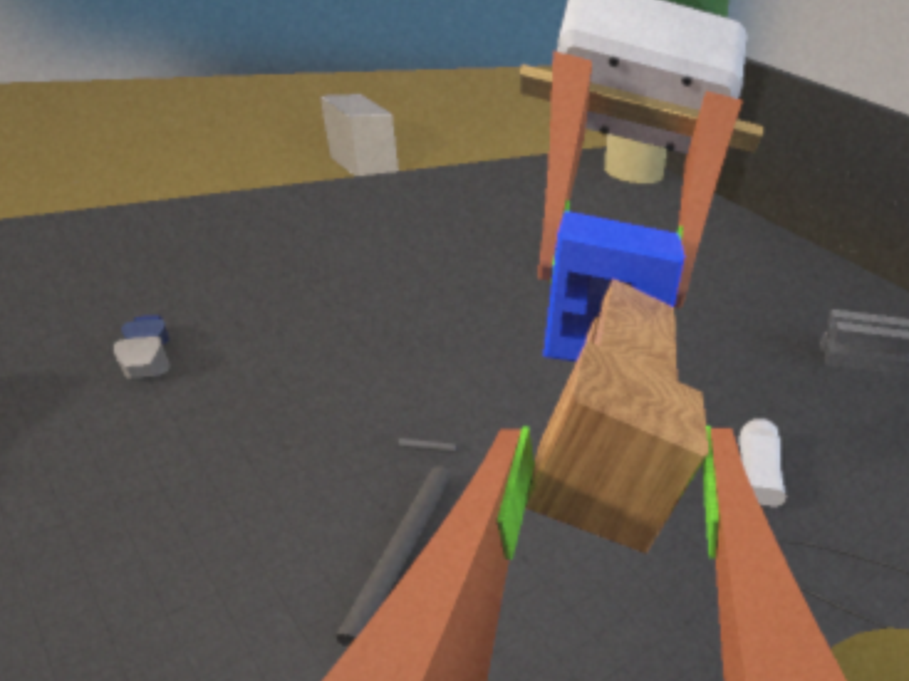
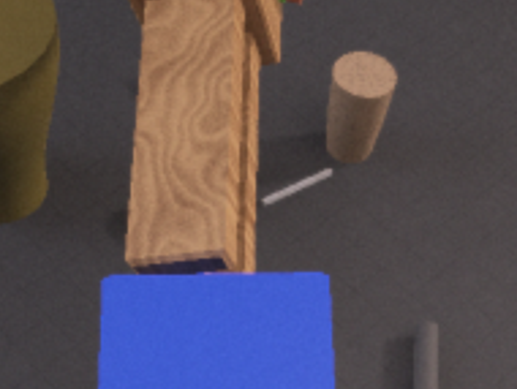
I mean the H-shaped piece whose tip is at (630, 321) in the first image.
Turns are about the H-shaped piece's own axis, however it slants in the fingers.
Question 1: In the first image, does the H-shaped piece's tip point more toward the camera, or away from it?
away
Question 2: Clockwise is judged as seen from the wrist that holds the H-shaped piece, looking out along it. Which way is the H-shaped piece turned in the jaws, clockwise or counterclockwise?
clockwise
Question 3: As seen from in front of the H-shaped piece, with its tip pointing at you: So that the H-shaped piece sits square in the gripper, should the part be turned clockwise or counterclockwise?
clockwise
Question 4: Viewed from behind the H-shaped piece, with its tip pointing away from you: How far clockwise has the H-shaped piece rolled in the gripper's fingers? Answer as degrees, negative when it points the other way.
27
